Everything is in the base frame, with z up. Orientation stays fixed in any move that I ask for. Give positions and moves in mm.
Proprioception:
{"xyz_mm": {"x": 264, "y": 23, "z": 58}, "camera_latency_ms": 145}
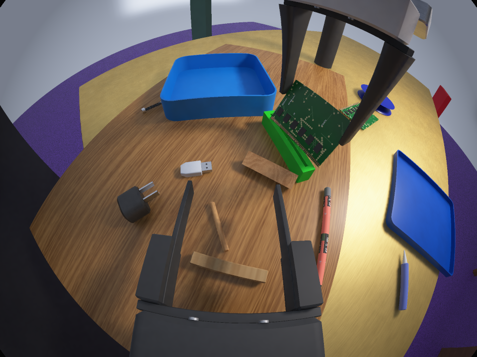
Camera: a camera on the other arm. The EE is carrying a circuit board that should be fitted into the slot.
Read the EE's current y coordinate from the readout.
23
